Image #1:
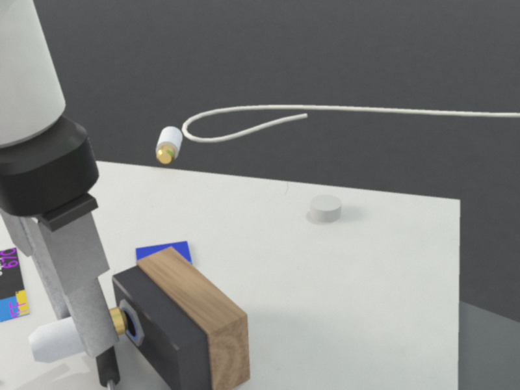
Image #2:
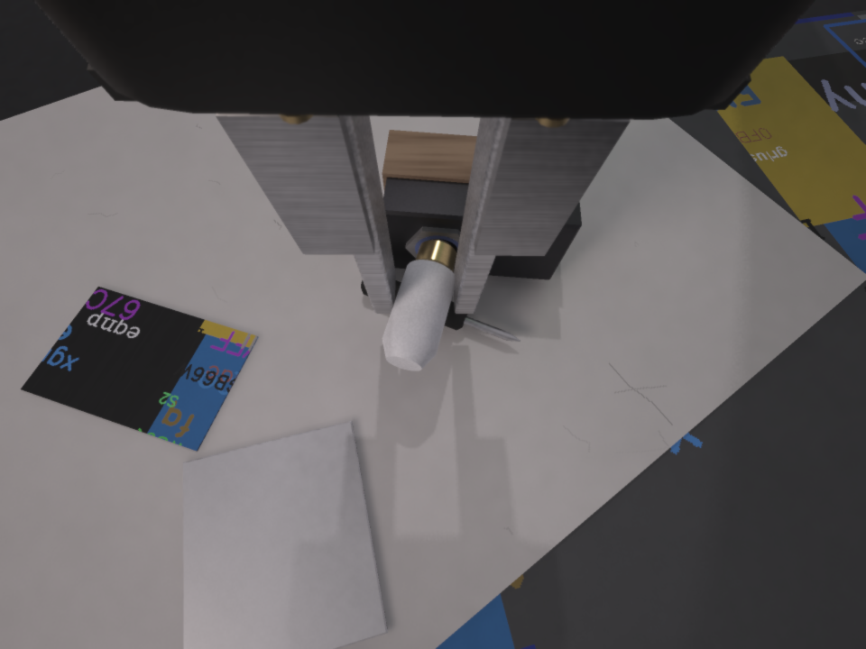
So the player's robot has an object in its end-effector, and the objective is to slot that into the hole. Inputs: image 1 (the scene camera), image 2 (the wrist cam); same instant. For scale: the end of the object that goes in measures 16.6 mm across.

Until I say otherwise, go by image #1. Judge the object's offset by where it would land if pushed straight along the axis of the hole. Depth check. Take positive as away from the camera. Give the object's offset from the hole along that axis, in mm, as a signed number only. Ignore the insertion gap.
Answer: -3.9

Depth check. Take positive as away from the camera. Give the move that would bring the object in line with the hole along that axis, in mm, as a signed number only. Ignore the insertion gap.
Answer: +3.9

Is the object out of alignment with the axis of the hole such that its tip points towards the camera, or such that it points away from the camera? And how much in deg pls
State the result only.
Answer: towards, 8°

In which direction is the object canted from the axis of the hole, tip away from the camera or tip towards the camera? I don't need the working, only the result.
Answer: towards

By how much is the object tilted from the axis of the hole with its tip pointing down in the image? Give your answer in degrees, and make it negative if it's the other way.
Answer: 7

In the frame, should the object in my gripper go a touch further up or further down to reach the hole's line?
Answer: down

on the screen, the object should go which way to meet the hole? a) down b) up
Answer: a
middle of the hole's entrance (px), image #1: (129, 323)
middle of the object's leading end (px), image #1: (124, 318)
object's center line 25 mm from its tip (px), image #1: (82, 332)
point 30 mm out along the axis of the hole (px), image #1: (82, 345)
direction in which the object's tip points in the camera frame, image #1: [0.90, -0.25, 0.37]
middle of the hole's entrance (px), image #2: (438, 250)
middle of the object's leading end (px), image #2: (439, 247)
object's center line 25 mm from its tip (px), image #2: (424, 297)
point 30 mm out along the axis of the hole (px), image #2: (433, 311)
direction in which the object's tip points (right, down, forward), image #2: [0.26, -0.88, 0.39]
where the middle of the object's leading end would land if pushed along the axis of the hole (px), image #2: (440, 243)
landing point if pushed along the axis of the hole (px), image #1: (128, 317)

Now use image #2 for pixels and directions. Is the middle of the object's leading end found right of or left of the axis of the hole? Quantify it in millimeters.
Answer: right, 0.4 mm
